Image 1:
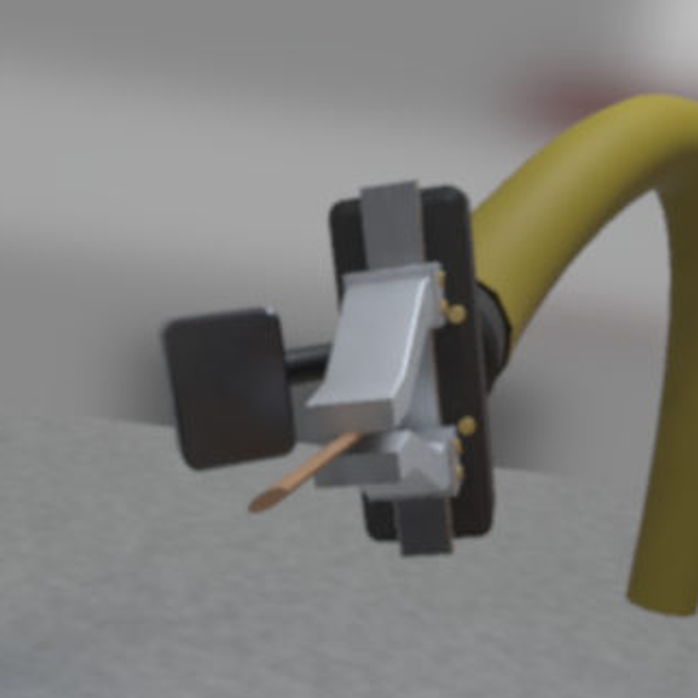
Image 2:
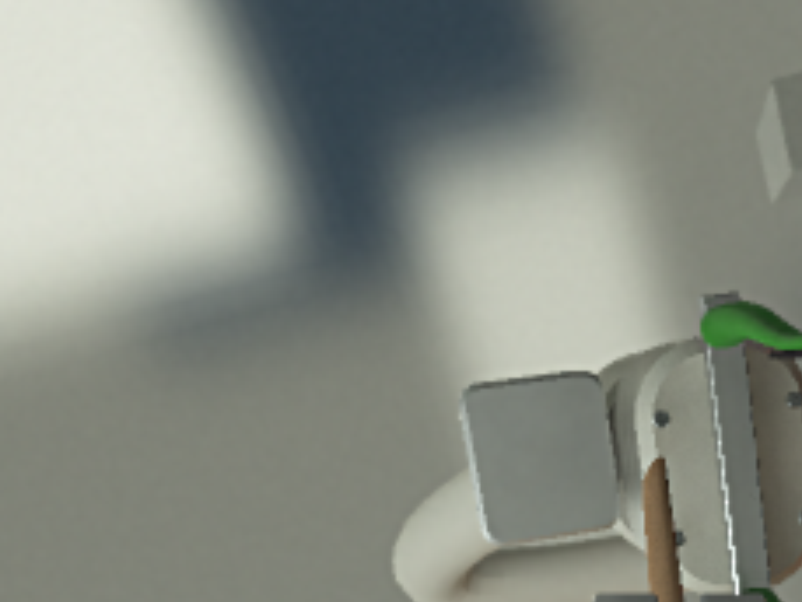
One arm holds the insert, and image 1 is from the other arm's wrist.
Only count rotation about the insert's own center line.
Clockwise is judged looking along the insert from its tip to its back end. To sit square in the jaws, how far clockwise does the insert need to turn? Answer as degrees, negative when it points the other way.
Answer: 24
